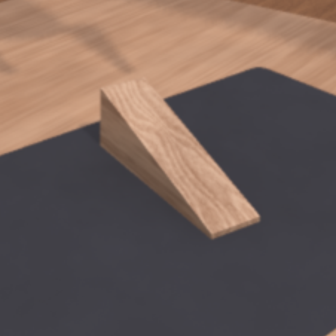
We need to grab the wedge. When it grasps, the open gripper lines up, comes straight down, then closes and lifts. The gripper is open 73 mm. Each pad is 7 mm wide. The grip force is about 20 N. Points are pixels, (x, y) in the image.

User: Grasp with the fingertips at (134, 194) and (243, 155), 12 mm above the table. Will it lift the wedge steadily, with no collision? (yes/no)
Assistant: yes
